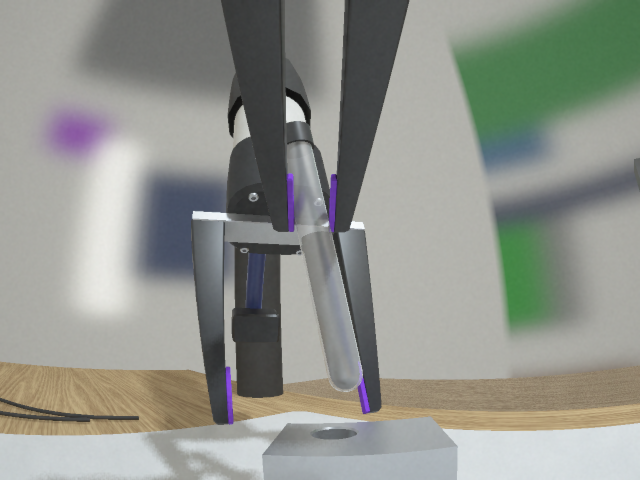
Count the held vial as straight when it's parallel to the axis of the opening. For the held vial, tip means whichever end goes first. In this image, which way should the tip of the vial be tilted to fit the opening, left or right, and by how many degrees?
Left, 10 degrees

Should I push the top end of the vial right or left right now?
Right

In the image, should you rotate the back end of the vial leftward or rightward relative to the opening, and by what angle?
Rightward, 10°

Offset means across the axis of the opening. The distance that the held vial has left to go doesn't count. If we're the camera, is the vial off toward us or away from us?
away from us

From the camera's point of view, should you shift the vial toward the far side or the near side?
The near side

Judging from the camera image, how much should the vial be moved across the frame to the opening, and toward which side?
5.3 mm toward the left

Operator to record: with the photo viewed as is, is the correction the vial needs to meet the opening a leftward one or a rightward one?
Leftward

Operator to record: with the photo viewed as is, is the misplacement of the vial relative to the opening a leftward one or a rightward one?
Rightward
